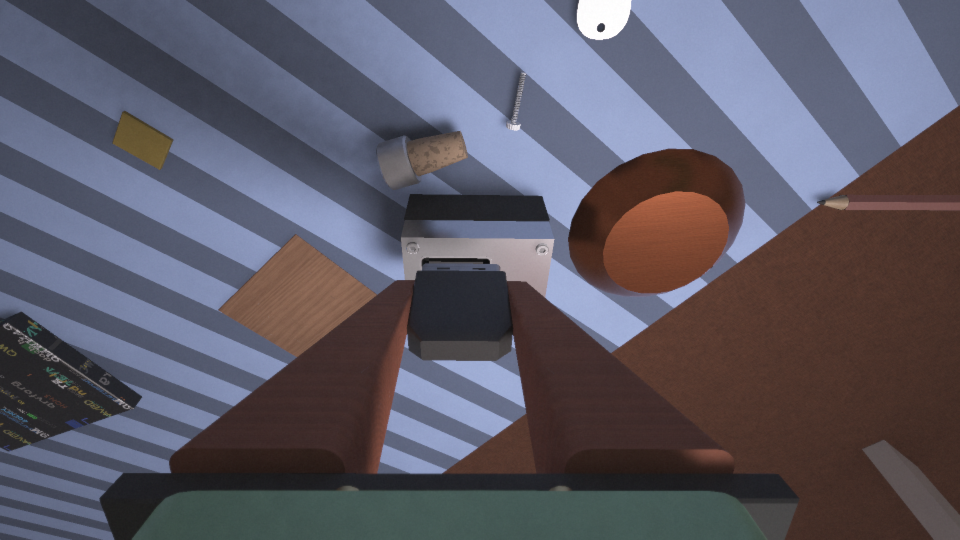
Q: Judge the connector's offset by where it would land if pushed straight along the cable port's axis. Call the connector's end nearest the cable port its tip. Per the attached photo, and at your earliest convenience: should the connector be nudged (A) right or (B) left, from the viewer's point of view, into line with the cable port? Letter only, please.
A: B
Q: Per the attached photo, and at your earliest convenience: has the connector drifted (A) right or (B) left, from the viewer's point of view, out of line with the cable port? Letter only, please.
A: A
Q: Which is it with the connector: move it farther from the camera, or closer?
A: Move it farther from the camera, 15 mm.
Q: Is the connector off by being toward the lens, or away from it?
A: Toward the lens, 15 mm.
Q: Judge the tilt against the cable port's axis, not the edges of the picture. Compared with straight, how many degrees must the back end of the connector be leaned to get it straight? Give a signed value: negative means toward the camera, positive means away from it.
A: +2.9°
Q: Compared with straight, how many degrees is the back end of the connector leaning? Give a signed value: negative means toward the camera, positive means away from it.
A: -2.9°
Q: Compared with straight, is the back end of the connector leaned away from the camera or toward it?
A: Toward the camera
